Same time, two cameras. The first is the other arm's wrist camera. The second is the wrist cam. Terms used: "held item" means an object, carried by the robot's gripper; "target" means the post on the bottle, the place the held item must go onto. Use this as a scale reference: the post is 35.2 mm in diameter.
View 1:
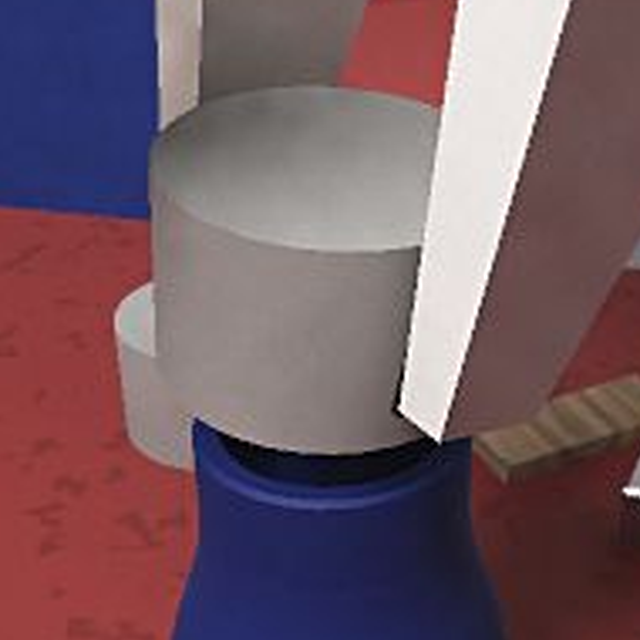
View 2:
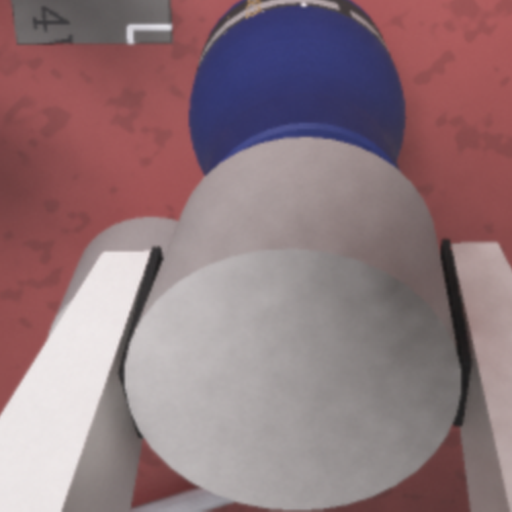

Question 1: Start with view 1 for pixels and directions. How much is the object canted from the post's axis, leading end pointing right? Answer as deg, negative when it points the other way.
-4.1
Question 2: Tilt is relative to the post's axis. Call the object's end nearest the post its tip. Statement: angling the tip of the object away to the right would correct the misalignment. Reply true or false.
true
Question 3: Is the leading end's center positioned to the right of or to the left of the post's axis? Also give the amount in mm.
Left, 0.9 mm
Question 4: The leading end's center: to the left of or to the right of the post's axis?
Left
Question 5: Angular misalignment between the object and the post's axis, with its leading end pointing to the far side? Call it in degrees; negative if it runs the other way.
+4.4
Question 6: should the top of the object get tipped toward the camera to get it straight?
no
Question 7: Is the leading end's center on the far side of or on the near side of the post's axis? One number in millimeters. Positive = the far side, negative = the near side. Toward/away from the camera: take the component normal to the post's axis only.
-0.7
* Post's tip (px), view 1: [333, 418]
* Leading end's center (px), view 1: [323, 350]
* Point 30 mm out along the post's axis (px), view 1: [326, 199]
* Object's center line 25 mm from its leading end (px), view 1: [333, 166]
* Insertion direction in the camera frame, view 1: [-0.03, 0.88, 0.48]
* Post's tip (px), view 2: [305, 219]
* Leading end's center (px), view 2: [307, 252]
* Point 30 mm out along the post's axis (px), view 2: [314, 354]
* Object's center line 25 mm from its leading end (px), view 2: [294, 384]
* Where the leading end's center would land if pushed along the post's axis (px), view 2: [304, 214]
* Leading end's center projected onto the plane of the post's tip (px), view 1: [326, 421]
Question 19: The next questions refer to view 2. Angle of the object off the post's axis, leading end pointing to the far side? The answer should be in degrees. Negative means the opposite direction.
-0.7
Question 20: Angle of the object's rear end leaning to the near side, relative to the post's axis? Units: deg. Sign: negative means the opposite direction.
-0.7
